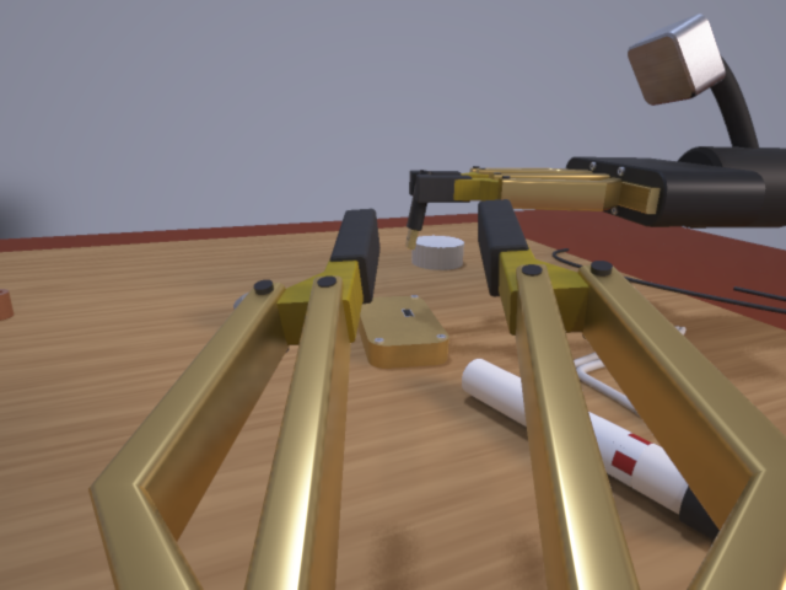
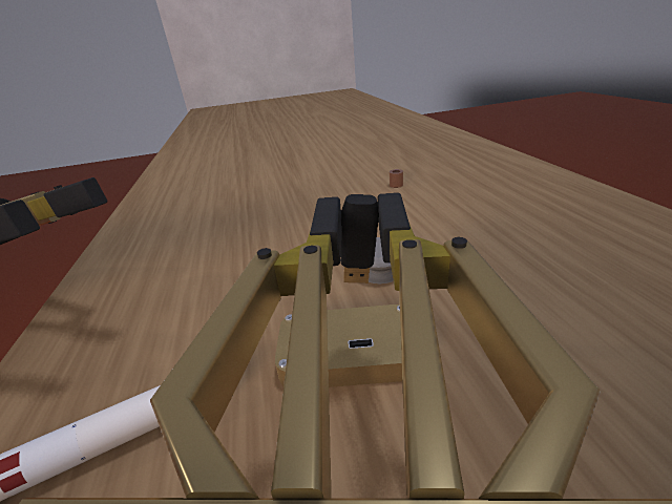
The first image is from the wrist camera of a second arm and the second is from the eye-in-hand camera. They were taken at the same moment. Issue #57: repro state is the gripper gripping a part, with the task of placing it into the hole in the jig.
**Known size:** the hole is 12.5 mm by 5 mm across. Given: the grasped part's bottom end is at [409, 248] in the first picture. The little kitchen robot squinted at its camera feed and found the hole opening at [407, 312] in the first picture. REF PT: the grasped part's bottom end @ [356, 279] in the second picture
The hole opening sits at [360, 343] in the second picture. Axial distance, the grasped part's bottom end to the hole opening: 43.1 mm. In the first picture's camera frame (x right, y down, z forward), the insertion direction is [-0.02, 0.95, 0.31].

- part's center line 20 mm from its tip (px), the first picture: [416, 216]
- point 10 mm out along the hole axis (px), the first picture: [408, 298]
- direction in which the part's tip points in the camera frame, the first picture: [-0.21, 0.96, 0.18]
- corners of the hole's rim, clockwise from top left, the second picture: [349, 341], [371, 339], [372, 345], [349, 347]
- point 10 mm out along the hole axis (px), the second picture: [359, 330]
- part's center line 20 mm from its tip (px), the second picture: [357, 249]
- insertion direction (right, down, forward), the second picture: [0.09, 0.85, 0.51]
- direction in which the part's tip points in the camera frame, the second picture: [-0.01, 0.74, 0.68]
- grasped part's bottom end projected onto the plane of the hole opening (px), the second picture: [360, 343]
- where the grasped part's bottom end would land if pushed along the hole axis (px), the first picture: [407, 312]
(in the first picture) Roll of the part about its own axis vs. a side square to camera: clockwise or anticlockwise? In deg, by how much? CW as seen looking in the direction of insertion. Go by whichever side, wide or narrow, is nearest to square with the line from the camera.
Hard to tell from this view: probably between 3° clockwise and 27° anticlockwise. A closer look or another angle would help.
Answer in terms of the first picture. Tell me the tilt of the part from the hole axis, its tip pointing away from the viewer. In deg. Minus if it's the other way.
-8
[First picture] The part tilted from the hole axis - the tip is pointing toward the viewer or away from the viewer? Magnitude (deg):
toward, 8°
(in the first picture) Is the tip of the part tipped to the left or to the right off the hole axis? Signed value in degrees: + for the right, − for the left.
-10
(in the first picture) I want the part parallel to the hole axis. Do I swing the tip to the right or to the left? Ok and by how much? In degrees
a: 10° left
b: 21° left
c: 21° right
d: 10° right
d
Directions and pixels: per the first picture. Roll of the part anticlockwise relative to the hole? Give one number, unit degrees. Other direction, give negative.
-4
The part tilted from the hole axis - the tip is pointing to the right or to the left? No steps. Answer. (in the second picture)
left
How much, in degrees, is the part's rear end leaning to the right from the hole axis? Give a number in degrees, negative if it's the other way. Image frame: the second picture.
5
